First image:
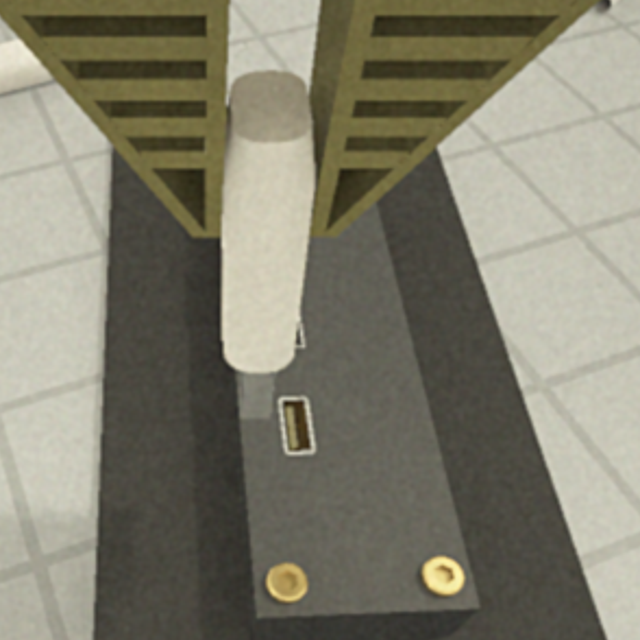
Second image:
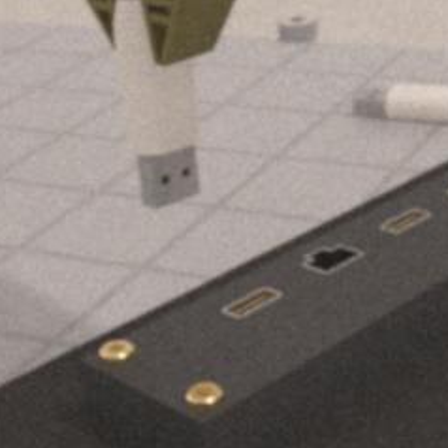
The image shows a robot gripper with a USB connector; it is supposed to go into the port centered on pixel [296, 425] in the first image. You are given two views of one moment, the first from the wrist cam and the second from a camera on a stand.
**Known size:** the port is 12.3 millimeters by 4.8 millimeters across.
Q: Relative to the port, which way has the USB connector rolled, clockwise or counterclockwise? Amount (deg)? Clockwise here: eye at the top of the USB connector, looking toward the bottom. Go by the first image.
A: 2° clockwise
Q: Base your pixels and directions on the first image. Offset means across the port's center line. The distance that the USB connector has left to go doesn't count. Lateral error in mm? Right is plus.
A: -8.1 mm
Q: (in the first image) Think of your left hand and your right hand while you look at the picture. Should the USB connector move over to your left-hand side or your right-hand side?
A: It should move over to the right-hand side.
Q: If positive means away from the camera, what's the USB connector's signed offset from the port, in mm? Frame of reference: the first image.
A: -12.1 mm
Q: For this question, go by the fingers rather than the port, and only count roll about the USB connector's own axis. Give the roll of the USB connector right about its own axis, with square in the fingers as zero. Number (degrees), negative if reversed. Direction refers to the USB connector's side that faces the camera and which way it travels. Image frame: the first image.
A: 0
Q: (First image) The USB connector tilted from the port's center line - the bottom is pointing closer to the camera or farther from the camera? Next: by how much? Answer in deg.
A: 1° closer
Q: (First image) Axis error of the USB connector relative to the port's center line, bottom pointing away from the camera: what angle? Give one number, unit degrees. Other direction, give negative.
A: -1
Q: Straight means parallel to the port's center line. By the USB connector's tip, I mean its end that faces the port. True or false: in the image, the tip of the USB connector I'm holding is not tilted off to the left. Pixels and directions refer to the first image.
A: True
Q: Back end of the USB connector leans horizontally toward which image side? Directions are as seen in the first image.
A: Left
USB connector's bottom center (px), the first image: (254, 387)
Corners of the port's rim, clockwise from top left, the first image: (281, 399), (305, 399), (312, 451), (287, 452)
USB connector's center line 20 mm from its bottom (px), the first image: (260, 287)
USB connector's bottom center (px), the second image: (171, 199)
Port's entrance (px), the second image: (252, 302)
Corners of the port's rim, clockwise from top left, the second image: (223, 310), (264, 288), (280, 294), (239, 316)
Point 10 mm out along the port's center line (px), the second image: (248, 261)
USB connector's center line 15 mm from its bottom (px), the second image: (164, 131)
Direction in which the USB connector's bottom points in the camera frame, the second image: [0.07, 0.93, 0.36]
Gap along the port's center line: 25.2 mm
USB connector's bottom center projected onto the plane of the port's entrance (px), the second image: (185, 306)
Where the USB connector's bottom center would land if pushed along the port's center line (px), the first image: (245, 471)
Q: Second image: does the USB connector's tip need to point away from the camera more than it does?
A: yes
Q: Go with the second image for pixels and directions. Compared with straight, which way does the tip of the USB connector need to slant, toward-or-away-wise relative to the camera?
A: Away from the camera
